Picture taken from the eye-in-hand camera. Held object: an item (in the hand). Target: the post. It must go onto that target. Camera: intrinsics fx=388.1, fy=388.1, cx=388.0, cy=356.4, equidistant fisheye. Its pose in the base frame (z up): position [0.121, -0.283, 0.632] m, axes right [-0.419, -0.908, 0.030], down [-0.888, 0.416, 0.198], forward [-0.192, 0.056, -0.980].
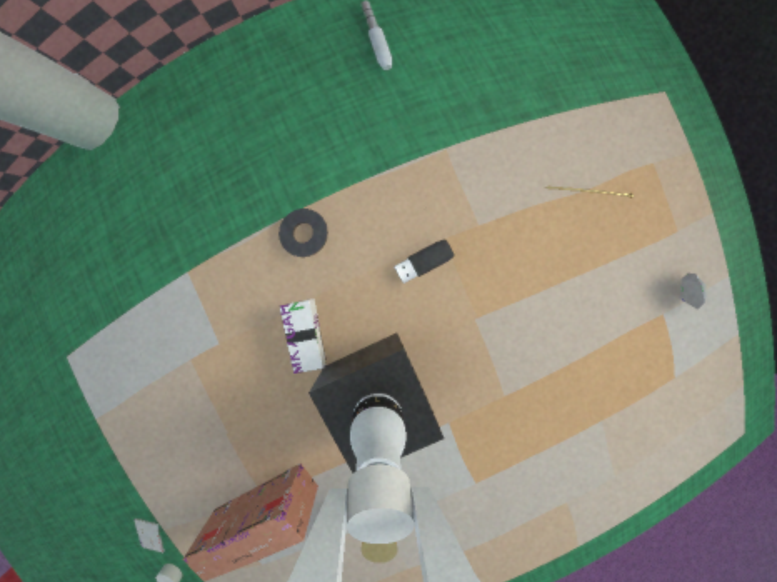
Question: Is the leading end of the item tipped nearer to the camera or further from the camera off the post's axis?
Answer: nearer

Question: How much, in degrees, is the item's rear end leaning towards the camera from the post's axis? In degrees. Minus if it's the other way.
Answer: -21

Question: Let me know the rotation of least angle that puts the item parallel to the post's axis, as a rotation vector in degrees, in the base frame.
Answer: [8, 19, 0]

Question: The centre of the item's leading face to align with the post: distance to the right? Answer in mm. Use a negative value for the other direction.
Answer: 0

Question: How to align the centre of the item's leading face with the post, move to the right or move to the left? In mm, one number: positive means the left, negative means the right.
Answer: 0

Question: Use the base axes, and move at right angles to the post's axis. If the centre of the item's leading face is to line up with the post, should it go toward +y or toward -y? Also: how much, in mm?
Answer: +y, 1 mm

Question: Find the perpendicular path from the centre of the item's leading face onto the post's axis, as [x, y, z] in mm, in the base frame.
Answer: [-3.2, 1.5, 0.0]

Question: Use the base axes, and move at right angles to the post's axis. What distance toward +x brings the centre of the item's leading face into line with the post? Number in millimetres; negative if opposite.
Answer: -3

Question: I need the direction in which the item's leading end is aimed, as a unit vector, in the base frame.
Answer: [0.33, -0.13, -0.94]

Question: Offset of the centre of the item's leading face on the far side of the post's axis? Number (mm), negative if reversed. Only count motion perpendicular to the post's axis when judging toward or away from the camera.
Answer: -3

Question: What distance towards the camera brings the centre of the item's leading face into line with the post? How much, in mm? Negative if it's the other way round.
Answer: -3

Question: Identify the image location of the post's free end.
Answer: [378, 478]

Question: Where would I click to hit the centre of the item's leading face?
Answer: [378, 484]

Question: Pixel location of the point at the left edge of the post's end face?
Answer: [355, 479]

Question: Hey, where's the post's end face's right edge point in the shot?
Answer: [402, 478]

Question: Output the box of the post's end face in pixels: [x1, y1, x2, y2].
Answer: [355, 458, 402, 498]

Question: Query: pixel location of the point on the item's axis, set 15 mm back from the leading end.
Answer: [380, 522]

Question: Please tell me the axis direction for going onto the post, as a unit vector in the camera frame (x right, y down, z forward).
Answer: [-0.03, -0.20, 0.98]

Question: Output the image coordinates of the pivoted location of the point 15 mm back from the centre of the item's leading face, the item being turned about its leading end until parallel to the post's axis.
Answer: [379, 509]

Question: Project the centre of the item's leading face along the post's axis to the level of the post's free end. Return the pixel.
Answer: [378, 470]
